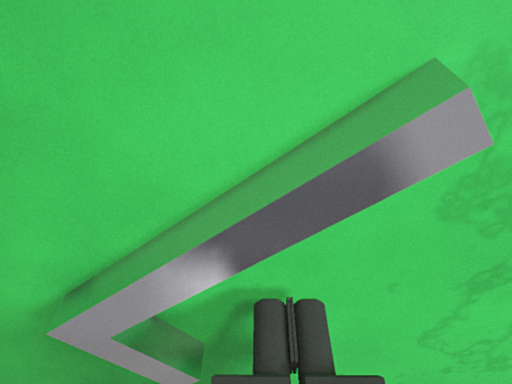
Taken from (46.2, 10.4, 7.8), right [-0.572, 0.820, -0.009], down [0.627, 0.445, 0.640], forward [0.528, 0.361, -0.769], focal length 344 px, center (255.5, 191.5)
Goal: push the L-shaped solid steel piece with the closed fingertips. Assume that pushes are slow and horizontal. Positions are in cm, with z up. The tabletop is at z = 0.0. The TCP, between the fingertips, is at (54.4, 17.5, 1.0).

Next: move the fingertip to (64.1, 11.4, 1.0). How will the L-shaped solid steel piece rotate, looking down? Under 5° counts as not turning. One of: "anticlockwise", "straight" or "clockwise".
clockwise

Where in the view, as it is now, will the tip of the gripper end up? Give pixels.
(40, 359)

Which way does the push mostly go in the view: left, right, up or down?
left

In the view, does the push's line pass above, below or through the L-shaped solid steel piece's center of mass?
Below it

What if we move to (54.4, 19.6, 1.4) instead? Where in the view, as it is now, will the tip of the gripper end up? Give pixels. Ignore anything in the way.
(335, 333)

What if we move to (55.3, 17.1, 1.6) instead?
(264, 327)
